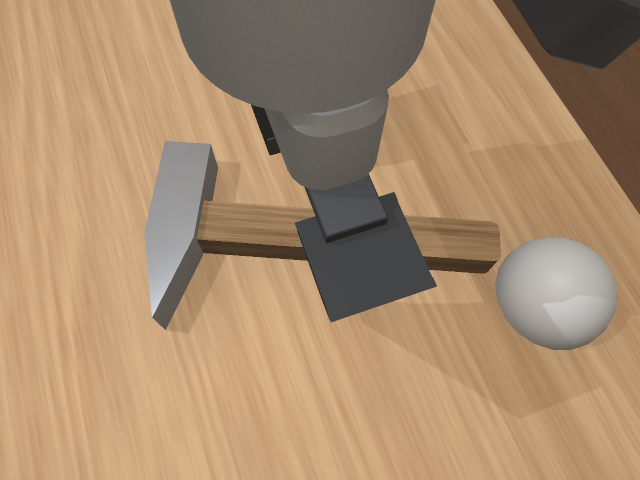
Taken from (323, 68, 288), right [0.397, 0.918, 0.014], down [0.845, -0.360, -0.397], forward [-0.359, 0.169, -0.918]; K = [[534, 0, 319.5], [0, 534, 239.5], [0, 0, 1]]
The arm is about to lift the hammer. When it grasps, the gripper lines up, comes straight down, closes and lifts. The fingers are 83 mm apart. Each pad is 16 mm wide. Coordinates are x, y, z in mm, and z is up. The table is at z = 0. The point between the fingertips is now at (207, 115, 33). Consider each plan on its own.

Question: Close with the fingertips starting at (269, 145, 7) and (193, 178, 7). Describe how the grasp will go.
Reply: It swings in the fingers, since they grip too far from its center of mass.

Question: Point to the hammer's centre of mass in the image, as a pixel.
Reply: (196, 219)

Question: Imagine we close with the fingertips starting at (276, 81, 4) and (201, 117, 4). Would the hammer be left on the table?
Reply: Yes
